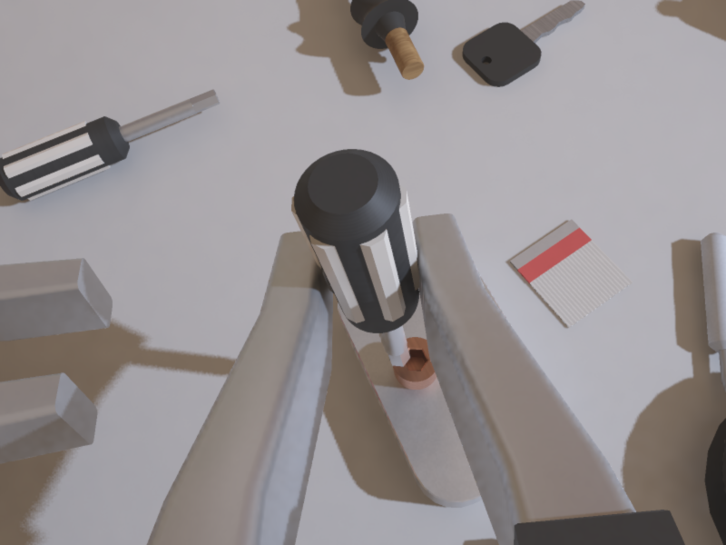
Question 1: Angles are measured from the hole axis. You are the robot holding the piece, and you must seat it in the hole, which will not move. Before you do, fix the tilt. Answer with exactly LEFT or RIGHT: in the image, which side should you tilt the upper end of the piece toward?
RIGHT
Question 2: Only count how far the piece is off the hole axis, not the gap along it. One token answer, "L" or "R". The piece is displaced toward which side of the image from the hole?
L
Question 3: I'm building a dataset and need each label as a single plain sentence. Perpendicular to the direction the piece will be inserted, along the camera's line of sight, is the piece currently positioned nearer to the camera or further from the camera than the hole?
It is positioned nearer to the camera.
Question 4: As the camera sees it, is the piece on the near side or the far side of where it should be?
the near side
